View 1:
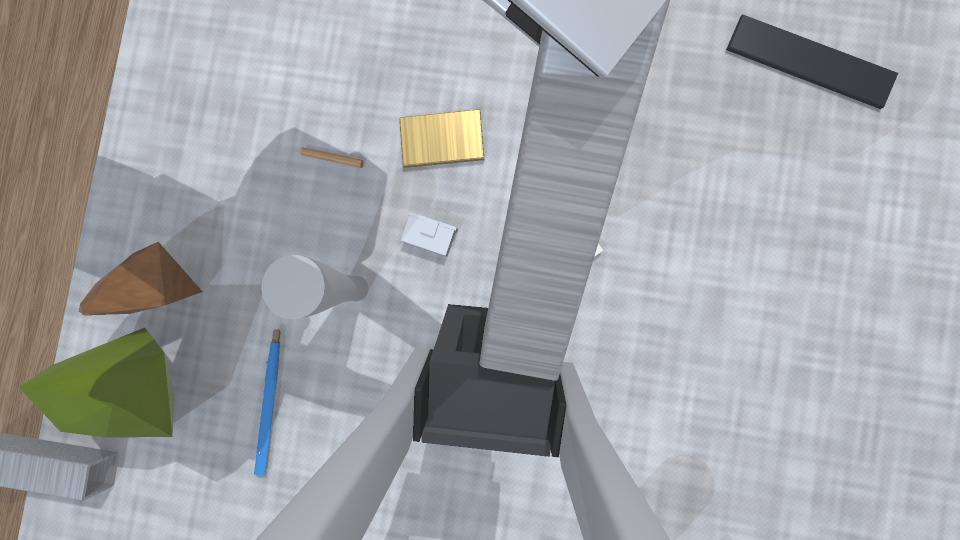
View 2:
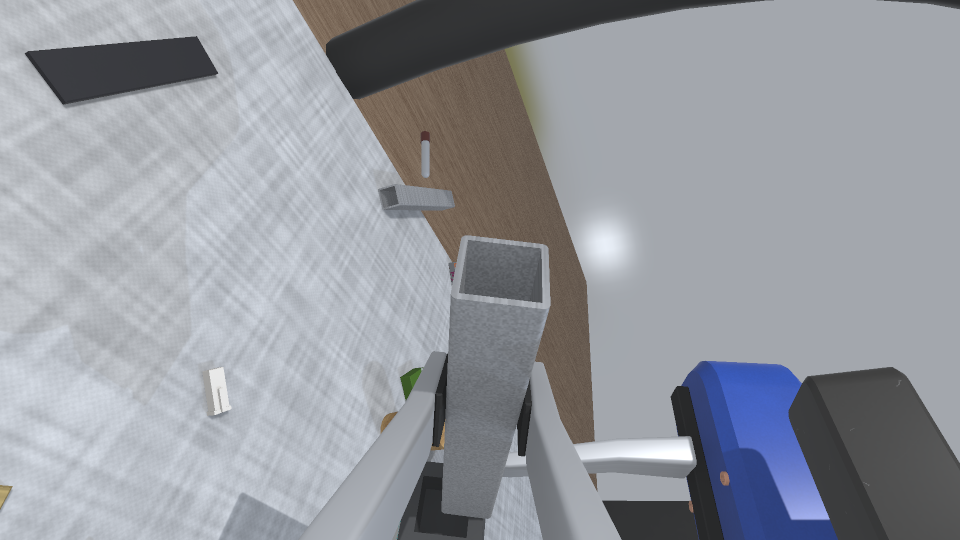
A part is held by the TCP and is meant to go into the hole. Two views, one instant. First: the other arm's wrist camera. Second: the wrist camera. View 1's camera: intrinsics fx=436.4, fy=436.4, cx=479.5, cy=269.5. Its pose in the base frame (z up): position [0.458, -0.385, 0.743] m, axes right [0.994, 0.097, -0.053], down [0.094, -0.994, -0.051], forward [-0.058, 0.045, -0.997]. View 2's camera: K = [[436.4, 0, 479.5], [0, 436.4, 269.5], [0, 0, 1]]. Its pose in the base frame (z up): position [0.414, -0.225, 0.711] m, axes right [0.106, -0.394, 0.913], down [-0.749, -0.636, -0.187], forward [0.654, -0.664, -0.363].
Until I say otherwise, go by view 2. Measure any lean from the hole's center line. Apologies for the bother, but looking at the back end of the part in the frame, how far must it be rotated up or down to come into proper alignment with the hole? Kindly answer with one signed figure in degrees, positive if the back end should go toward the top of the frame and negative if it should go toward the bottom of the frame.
-5°

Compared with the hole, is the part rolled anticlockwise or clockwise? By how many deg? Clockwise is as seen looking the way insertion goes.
0°

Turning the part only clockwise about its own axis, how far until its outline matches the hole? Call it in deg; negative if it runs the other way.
0

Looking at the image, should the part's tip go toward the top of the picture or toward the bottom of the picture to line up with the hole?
down

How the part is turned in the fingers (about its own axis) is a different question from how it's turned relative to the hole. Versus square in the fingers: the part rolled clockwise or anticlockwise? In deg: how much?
0°

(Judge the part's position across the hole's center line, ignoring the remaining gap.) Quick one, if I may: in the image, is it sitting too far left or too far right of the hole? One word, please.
right

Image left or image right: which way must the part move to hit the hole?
Image left

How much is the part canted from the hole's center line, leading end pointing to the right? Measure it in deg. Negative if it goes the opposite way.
-2
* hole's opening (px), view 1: [495, 334]
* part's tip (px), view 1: [518, 350]
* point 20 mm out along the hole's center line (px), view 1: [501, 271]
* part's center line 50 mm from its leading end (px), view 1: [563, 164]
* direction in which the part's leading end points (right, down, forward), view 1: [-0.16, 0.89, 0.42]
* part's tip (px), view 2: [468, 489]
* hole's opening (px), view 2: [444, 505]
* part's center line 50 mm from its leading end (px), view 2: [477, 433]
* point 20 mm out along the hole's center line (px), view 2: [442, 492]
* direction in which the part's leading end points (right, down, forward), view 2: [-0.08, 0.72, 0.69]
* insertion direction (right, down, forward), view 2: [-0.04, 0.65, 0.76]
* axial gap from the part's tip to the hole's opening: 1.3 mm
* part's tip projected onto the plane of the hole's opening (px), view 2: [468, 490]
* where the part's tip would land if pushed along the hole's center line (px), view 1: [518, 354]

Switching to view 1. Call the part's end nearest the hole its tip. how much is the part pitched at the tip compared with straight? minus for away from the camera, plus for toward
-2°

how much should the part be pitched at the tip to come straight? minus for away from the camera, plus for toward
+2°

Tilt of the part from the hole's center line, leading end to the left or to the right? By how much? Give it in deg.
left, 6°

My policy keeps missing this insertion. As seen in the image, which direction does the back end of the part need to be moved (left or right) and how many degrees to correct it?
Left, 6 degrees
